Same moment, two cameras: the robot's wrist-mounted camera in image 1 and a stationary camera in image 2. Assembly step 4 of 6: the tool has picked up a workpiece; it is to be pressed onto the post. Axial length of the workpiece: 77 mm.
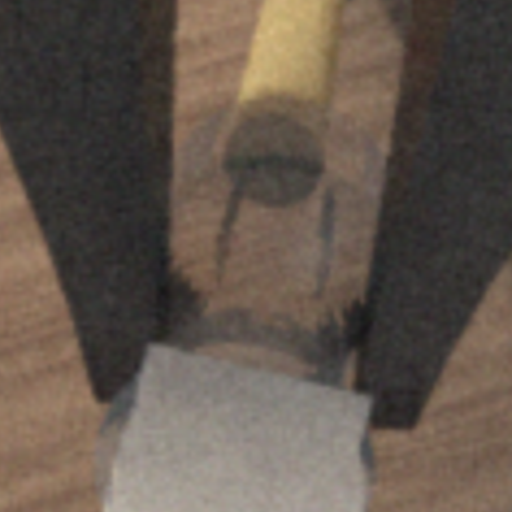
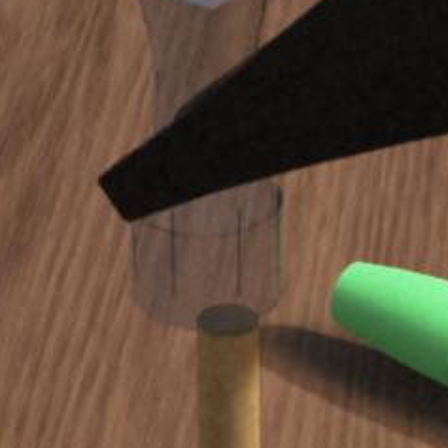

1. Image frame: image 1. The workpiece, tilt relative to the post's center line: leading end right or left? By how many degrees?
0°
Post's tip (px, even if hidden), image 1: (273, 161)
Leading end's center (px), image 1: (281, 209)
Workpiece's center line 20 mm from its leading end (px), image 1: (258, 341)
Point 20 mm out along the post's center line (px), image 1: (249, 283)
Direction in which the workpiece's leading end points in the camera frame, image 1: [-0.01, -0.42, 0.91]
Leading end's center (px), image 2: (206, 292)
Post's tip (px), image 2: (227, 320)
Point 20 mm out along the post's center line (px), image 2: (227, 147)
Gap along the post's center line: 3.3 mm
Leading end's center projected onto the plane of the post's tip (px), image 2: (206, 319)
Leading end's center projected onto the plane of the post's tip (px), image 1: (285, 191)
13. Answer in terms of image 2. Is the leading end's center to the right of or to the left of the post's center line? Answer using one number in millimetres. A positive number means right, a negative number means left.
-2.1
